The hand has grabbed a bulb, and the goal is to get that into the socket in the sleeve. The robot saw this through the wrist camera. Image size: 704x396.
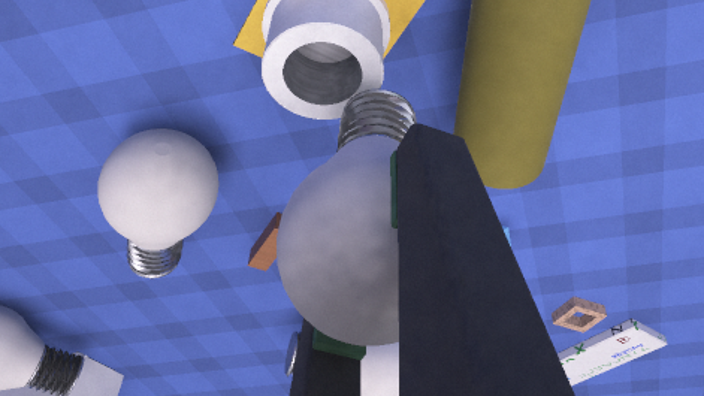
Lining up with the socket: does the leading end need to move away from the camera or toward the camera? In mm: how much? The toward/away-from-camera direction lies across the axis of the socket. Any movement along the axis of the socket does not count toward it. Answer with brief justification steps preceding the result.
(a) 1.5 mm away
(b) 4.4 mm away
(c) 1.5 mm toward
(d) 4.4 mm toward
Leading end at [378, 117], socket at [322, 74]
Gap along the axis ≈ 9.4 mm
Pushed straight in, it lands at [378, 91]
Its miss has a component of 14.8 px away from the camera
Scale that way ≈ 3.4 px/mm
Offset = 14.8 / 3.4 = 4.4 mm
Final answer: d
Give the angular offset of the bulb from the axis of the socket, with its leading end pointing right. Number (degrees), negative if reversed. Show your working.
Leading end at [378, 117]
50 mm back along its center line: [367, 307]
If it were straight, that would be at [382, 321]
The difference has a component of 16.4 px left
At about 6.24 px/mm, that's 16.4 / 6.24 = 2.6 mm
Its back end leans asin(2.6 / 50) = 3° that way, so its leading end points right
Final answer: 3
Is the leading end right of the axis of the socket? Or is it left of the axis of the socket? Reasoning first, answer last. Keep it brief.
Leading end at [378, 117], socket at [322, 74]
Gap along the axis ≈ 9.4 mm
Pushed straight in, it lands at [378, 91]
Its miss has a component of 56.2 px right
Scale that way ≈ 4.32 px/mm
Offset = 56.2 / 4.32 = 13.0 mm
Final answer: right
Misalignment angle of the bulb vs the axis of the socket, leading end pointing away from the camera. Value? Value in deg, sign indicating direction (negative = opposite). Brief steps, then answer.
If it were straight, the bulb would be seen about 41° from end-on
It's seen about 37° from end-on
Its back end leans 41 - 37 = 4° toward the camera, so its leading end points away from the camera
Final answer: 4
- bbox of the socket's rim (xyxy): [282, 42, 362, 104]
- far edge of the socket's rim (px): [322, 105]
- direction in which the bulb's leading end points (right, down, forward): [0.03, -0.55, 0.84]
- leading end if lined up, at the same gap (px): [320, 100]
